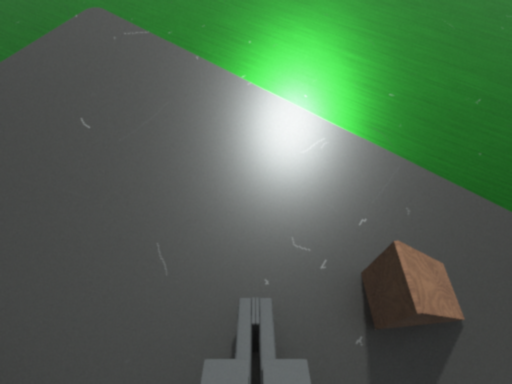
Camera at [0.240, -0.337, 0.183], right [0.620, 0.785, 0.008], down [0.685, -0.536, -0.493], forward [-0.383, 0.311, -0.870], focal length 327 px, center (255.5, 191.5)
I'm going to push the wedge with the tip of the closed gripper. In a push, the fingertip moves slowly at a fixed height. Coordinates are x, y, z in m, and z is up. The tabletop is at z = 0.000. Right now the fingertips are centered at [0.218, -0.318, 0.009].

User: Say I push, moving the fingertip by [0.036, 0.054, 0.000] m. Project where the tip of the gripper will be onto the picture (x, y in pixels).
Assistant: [380, 300]

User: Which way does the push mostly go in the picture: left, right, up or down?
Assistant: right

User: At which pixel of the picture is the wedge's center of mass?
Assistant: [410, 289]

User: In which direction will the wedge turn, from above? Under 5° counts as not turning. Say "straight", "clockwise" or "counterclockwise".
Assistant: straight

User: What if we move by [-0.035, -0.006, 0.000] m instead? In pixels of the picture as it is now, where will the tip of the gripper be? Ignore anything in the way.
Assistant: [206, 264]

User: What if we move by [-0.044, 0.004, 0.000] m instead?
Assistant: [212, 242]

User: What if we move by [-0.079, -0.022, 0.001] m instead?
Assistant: [140, 222]
